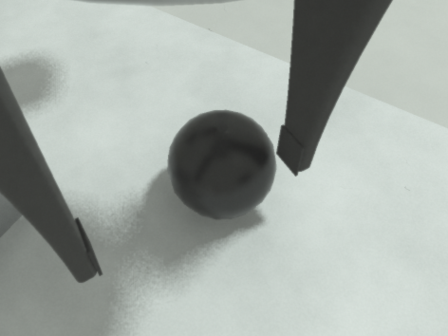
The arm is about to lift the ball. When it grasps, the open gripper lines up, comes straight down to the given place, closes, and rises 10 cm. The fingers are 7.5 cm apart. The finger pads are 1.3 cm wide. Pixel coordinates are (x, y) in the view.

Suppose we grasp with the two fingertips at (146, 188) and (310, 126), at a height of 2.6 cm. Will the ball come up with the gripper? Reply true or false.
true
